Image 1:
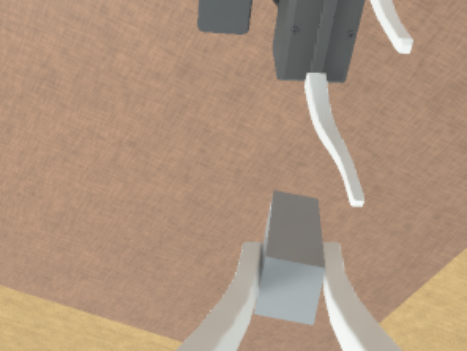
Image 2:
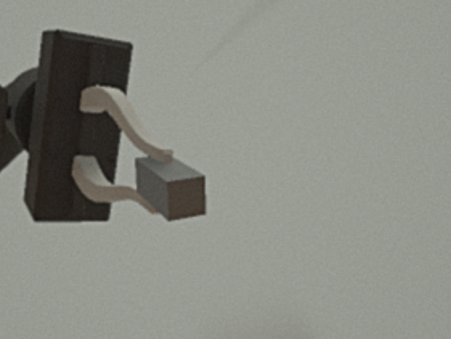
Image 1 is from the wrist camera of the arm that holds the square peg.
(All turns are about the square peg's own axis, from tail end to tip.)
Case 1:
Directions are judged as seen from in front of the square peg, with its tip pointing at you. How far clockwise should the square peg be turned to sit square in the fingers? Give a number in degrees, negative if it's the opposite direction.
11.2
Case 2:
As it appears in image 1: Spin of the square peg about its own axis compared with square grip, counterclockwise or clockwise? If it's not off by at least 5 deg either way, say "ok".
clockwise
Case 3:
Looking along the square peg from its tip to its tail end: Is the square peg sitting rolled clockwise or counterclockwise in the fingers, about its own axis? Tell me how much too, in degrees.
11.2 deg counterclockwise
